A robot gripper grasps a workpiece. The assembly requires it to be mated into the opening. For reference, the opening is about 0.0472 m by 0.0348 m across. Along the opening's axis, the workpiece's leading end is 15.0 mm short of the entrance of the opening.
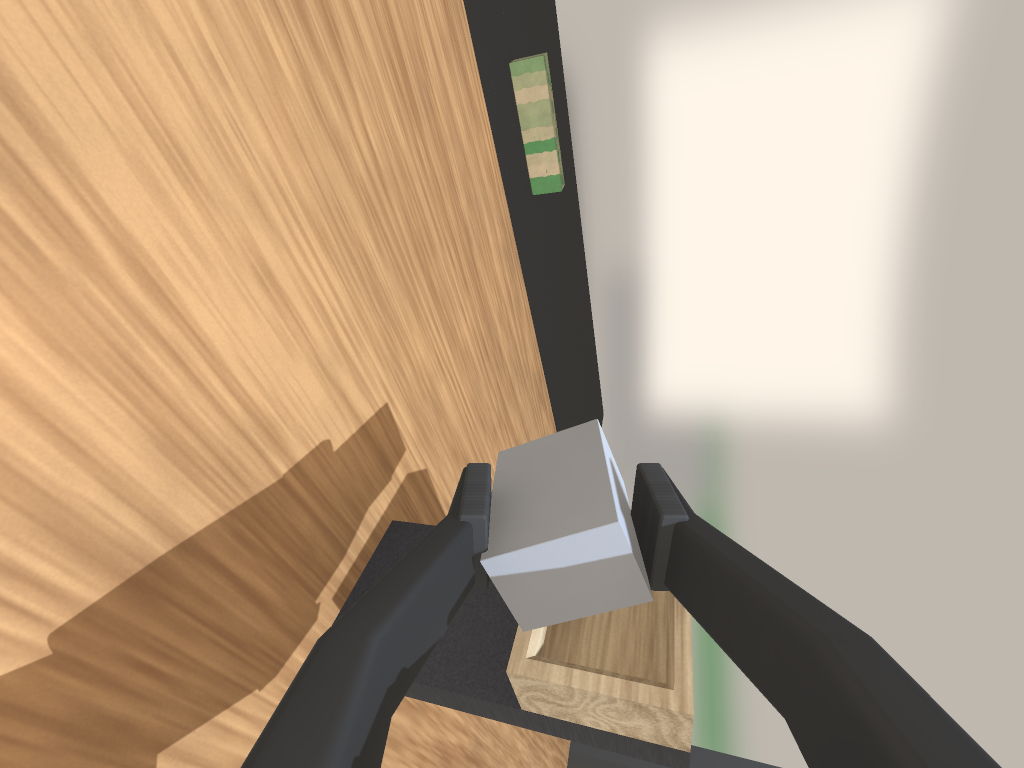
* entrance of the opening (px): (607, 584)
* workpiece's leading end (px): (580, 547)
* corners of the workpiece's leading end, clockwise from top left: (529, 511), (624, 482), (653, 601), (523, 632)
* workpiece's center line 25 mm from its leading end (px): (548, 483)
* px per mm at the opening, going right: 3.3
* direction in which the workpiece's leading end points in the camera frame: [0.40, 0.84, 0.36]
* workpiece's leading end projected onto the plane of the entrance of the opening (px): (584, 577)
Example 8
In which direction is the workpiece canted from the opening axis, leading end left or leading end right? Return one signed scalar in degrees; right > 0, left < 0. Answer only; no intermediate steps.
14
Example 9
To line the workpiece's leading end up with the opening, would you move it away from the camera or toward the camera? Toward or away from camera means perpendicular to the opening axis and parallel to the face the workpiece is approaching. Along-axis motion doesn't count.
toward
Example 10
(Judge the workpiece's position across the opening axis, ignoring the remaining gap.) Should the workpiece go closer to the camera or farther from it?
Closer
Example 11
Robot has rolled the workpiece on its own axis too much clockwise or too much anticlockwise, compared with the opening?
anticlockwise
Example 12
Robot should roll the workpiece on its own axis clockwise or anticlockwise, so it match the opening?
clockwise
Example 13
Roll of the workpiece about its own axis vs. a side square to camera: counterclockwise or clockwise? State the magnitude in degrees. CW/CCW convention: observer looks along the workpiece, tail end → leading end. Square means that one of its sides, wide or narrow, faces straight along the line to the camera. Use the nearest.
clockwise, 16°
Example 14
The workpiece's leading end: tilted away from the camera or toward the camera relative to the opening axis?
toward
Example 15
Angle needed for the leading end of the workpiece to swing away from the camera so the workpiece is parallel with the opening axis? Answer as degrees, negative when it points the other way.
10
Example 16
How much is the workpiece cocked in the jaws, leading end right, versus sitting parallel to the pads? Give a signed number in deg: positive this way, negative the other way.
24
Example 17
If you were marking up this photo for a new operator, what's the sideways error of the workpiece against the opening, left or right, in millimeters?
Left, 6 mm
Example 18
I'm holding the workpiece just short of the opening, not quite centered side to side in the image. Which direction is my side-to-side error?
Leftward.
